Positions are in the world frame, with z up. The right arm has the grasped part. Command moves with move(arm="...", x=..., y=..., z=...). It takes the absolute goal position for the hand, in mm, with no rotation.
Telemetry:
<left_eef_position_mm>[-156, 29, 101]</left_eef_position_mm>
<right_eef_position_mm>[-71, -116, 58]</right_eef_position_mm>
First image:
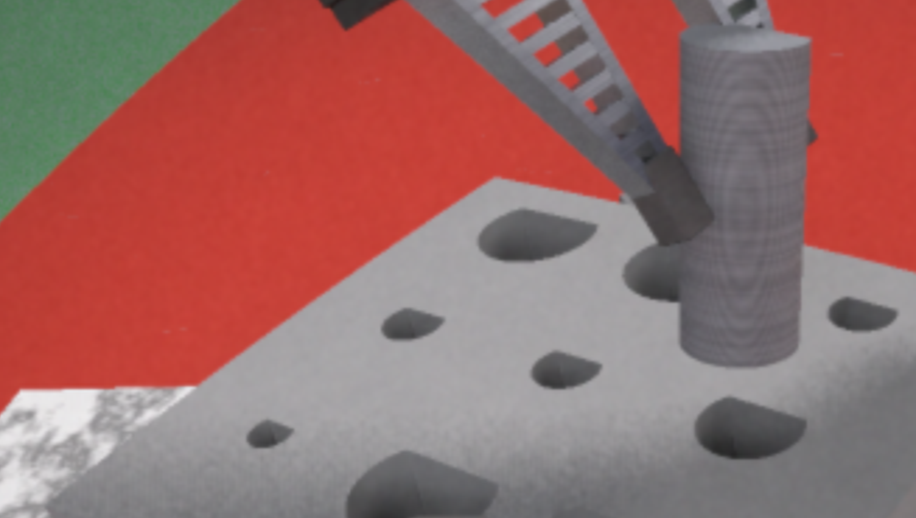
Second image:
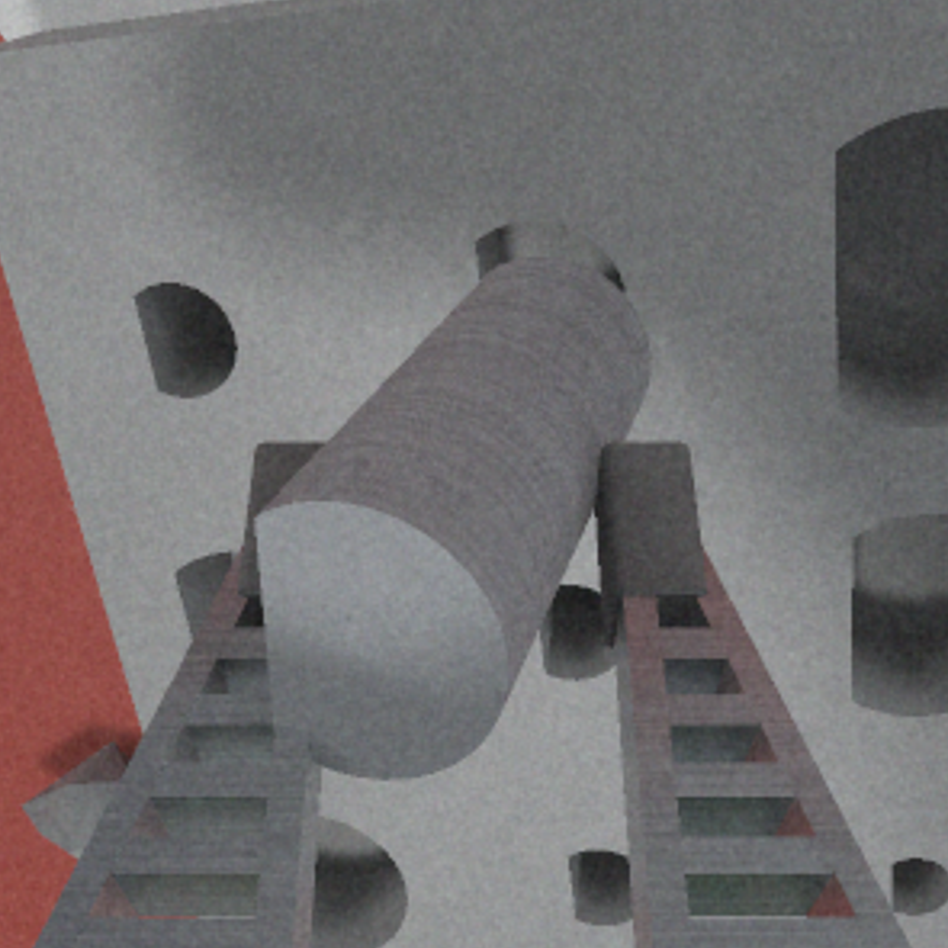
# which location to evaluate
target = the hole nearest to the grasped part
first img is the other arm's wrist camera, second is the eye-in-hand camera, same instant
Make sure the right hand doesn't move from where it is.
move(arm="right", x=-71, y=-116, z=58)
